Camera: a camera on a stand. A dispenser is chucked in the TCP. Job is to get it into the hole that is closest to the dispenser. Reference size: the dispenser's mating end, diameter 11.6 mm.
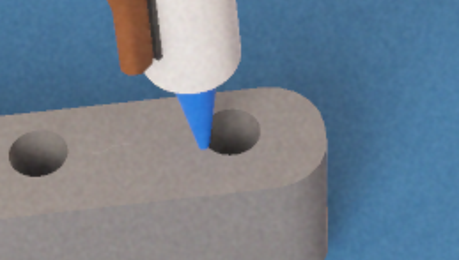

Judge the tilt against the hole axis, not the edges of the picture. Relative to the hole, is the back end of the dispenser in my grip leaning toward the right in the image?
No
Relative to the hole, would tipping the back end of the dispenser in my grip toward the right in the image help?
Yes
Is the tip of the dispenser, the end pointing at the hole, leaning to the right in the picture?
Yes
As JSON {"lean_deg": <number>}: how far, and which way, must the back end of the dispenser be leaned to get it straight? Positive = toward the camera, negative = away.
{"lean_deg": -2}
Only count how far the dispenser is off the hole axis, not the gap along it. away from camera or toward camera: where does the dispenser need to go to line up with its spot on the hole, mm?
away from camera, 3.1 mm
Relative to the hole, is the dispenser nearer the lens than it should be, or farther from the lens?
Nearer
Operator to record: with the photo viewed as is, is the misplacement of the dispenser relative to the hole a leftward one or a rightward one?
Leftward
